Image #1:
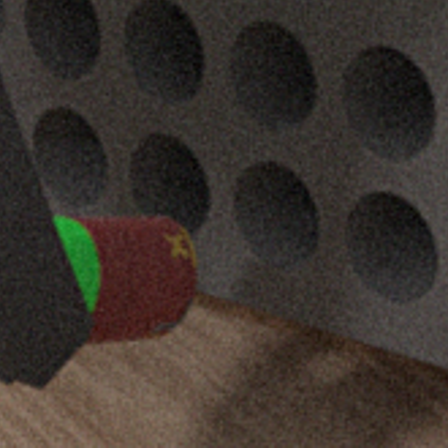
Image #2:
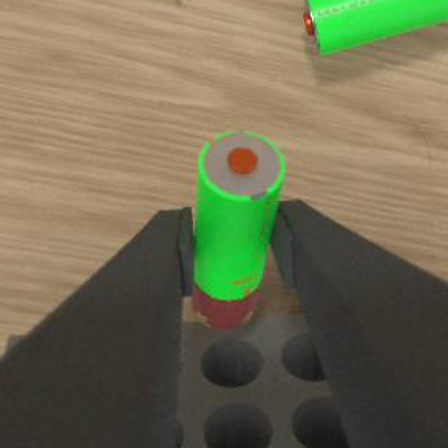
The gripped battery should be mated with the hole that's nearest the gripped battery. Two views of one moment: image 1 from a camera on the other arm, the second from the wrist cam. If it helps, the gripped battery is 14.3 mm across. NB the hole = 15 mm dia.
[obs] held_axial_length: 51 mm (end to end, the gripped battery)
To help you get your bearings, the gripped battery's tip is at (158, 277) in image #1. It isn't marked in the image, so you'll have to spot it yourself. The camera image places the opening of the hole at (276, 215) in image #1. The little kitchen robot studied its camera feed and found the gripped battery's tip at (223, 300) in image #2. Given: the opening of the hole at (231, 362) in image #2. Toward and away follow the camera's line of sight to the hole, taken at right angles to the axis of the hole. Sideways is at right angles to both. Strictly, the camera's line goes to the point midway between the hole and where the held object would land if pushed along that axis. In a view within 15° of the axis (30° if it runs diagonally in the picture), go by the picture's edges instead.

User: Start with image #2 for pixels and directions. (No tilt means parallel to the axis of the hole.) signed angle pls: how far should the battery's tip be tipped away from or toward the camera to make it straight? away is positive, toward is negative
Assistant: -19°

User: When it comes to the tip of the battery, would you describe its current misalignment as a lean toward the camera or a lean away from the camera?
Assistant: Away

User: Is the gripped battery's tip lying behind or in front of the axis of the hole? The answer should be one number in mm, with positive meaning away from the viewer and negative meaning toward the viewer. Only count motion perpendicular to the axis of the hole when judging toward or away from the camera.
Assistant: -0.5

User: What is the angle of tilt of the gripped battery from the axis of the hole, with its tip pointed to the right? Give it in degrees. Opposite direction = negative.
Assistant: -6
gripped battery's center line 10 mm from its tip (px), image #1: (89, 280)
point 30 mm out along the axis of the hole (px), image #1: (94, 309)
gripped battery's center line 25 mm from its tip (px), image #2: (231, 241)
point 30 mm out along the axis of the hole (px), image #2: (224, 268)
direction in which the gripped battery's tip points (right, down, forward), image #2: [-0.04, 0.56, 0.83]
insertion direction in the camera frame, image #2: [0.07, 0.80, 0.60]
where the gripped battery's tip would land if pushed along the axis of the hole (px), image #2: (227, 364)
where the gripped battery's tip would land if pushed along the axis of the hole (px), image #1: (281, 213)
